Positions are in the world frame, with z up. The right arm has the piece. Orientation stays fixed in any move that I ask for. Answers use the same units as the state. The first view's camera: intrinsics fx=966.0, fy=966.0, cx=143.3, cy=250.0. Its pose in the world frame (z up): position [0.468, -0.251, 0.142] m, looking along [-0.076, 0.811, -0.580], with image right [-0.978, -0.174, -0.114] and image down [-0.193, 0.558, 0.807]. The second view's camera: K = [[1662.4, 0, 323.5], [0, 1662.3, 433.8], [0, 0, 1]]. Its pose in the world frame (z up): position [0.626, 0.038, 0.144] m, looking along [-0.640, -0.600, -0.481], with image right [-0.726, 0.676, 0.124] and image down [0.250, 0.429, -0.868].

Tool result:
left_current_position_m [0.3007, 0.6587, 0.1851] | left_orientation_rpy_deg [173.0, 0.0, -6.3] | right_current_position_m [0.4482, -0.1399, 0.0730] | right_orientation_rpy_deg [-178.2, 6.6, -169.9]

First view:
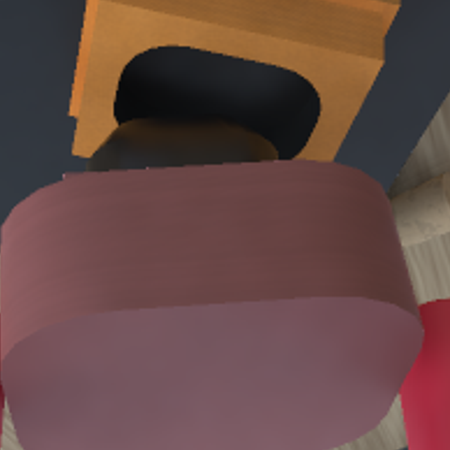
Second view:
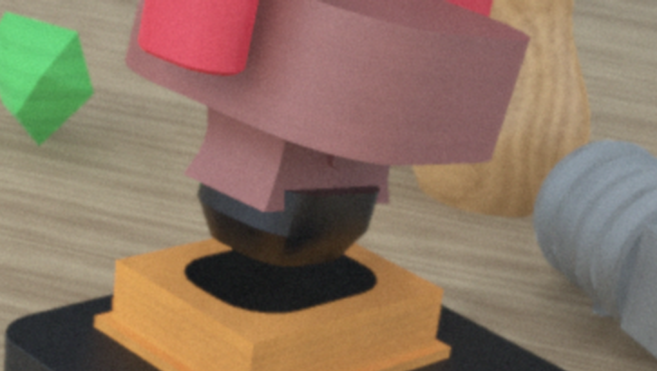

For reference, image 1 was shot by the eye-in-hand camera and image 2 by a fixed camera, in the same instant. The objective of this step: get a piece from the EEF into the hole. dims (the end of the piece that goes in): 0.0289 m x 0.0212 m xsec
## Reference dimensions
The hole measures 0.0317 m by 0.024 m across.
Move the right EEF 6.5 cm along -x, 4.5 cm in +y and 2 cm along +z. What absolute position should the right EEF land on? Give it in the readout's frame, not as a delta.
[0.3832, -0.0949, 0.0930]
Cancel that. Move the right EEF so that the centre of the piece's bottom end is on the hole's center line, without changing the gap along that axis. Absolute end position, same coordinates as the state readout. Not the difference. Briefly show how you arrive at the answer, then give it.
Now at [0.4482, -0.1399, 0.0730]
Move by [-0.0049, -0.0026, 0.0000]
x: 0.4482 - 0.0049 = 0.4433
y: -0.1399 - 0.0026 = -0.1425
z: 0.0730 + 0.0000 = 0.0730
Final answer: [0.4433, -0.1425, 0.0730]
